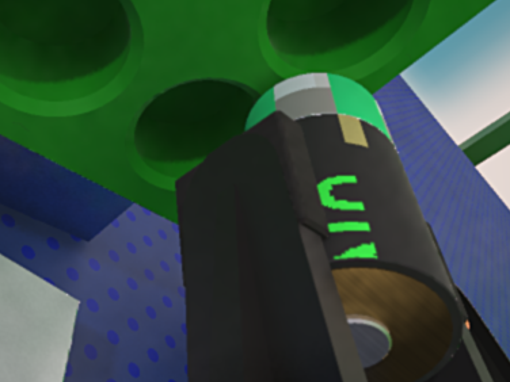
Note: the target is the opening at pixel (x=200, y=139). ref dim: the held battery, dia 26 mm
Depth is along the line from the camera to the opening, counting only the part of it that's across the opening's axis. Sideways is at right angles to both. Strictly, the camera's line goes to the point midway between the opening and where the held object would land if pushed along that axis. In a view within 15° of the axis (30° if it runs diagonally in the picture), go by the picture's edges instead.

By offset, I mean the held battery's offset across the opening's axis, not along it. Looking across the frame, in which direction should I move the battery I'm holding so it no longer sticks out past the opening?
To the left.
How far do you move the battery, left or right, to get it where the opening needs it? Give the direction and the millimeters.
21 mm left
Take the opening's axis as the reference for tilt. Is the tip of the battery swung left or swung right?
It's swung right.
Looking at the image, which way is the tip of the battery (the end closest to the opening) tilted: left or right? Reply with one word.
right
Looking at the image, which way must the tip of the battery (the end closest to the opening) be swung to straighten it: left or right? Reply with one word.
left
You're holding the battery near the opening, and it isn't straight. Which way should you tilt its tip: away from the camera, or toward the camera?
toward
